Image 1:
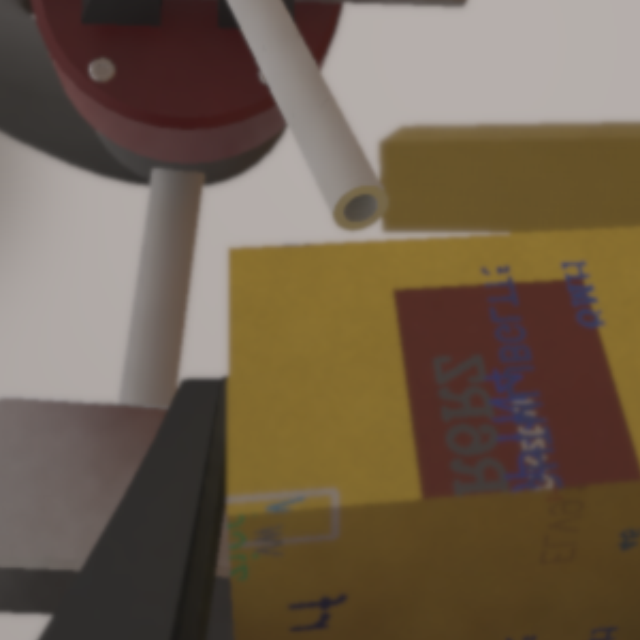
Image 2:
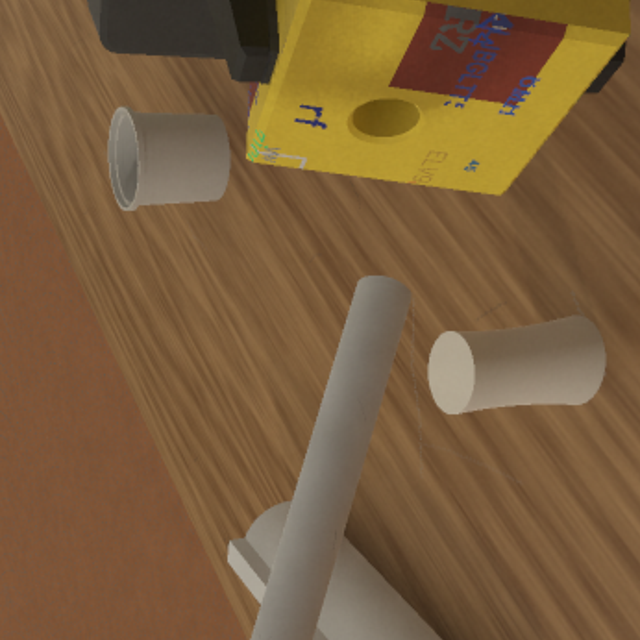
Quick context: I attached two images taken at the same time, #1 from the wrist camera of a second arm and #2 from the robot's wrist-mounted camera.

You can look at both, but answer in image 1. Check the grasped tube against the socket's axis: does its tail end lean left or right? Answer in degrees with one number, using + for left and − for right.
14
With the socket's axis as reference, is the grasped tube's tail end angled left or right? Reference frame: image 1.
Left
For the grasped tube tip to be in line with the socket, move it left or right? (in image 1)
Right
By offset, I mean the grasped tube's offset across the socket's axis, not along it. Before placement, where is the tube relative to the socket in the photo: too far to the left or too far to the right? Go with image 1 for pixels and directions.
It's too far to the left.
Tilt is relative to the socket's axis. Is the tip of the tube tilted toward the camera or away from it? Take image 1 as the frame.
away
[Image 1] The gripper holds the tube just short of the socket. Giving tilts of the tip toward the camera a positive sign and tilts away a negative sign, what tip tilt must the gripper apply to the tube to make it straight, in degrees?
+2°
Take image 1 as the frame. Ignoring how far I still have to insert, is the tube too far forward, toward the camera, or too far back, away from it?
It's too far back.
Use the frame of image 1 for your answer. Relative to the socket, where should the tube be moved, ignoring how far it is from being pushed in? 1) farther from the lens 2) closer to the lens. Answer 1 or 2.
2
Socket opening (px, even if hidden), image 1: (400, 339)
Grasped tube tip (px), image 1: (360, 208)
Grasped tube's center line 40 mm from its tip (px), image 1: (269, 29)
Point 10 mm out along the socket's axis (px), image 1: (390, 268)
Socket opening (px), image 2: (385, 122)
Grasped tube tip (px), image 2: (384, 291)
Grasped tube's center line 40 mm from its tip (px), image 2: (295, 592)
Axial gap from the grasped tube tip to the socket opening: 0.0270 m
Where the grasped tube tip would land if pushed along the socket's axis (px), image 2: (389, 89)
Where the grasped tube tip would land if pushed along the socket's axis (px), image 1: (382, 386)
